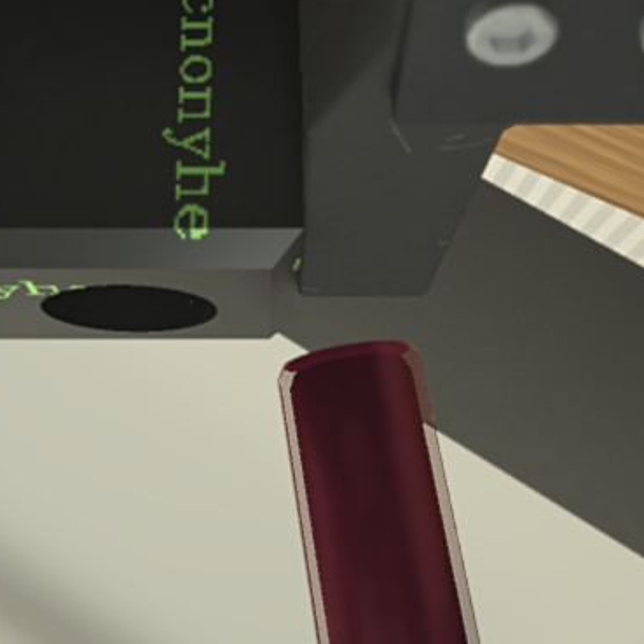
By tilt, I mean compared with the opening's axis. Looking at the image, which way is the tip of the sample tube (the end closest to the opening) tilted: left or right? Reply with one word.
left

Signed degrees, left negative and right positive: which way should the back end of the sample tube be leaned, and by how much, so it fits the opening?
-8°

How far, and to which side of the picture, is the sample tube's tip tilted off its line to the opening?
8° to the left

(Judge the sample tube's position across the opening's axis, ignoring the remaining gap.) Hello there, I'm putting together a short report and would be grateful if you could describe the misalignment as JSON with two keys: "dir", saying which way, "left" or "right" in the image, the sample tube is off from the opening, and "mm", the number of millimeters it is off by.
{"dir": "right", "mm": 16.4}

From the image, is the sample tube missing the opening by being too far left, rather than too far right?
No

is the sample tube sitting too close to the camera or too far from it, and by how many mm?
too far from the camera, 7.2 mm

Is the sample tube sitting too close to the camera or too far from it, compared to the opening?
Too far
